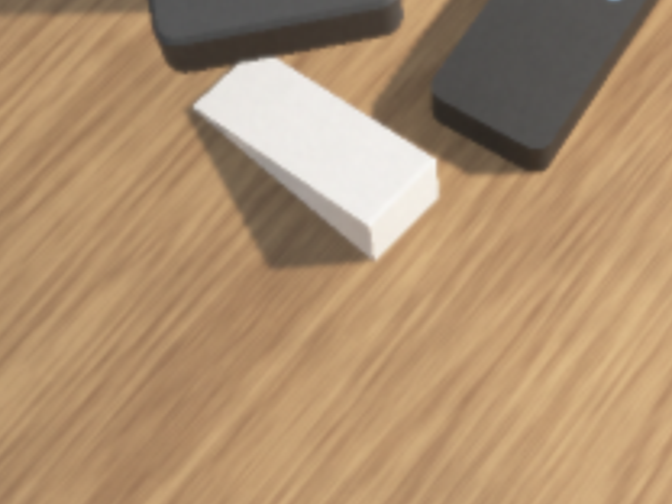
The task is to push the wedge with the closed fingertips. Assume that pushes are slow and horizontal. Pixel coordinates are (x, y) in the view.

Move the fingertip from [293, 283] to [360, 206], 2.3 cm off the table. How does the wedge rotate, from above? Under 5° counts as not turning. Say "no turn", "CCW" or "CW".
CCW
